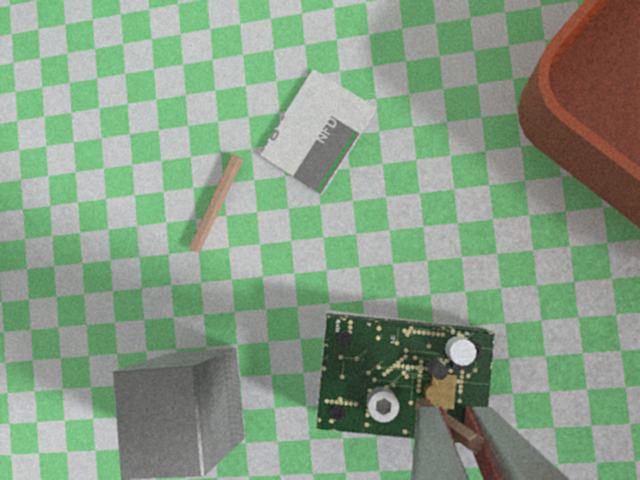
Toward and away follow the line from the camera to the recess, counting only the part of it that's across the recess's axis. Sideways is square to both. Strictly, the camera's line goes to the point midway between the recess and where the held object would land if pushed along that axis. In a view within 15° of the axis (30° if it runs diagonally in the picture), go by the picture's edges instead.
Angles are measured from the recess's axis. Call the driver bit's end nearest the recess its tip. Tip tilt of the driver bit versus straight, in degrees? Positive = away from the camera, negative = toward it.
-6°
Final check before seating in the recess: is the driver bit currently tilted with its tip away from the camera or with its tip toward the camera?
It is tilted with its tip 6° toward the camera.
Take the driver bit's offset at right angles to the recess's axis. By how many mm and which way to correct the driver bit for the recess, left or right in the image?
9.2 mm left
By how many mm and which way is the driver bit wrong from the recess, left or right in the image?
9.2 mm right
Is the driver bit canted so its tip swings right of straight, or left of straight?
Left
